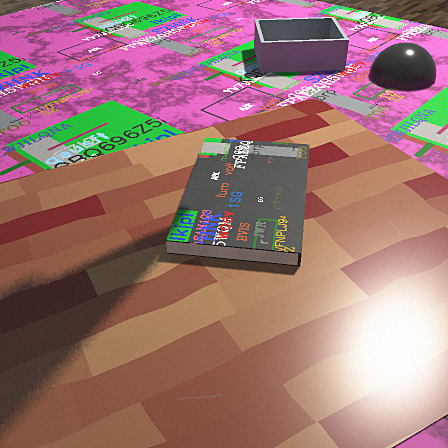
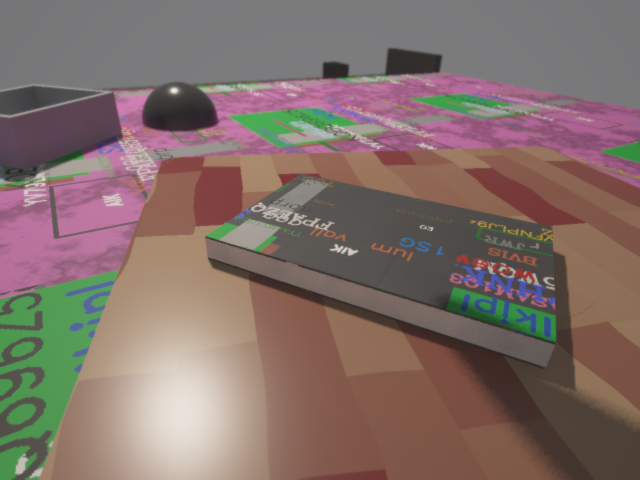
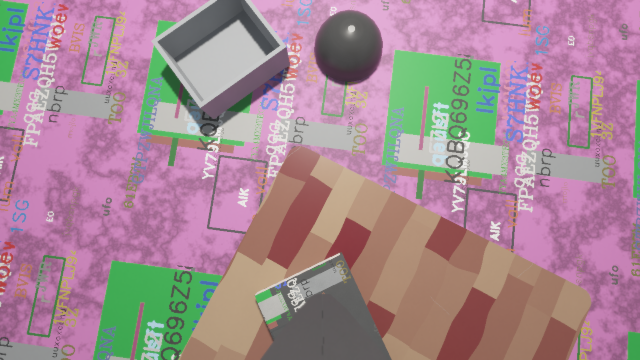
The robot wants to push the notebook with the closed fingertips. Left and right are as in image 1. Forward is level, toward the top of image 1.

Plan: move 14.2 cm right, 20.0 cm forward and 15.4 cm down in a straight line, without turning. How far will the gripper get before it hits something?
All the way
